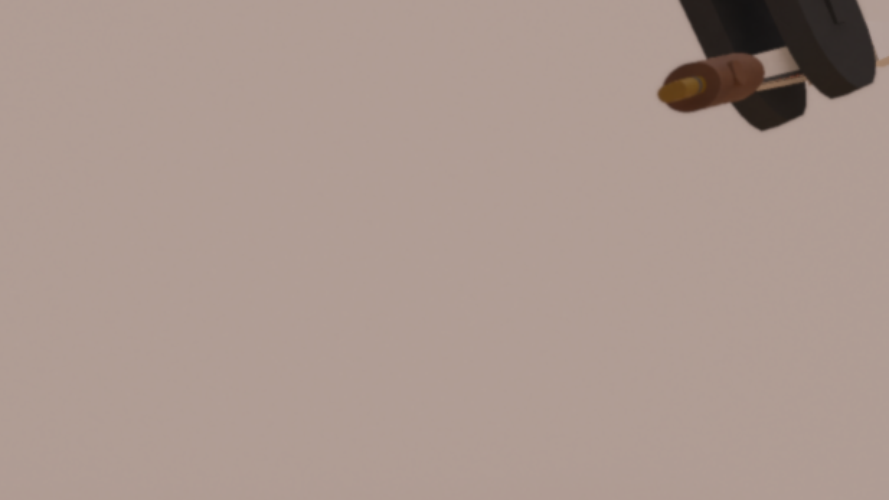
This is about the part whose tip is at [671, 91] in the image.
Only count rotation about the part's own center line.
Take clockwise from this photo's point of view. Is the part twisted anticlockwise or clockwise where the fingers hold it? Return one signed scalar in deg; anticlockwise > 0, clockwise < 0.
-5
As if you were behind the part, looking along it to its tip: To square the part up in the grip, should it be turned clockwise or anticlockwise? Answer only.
Clockwise
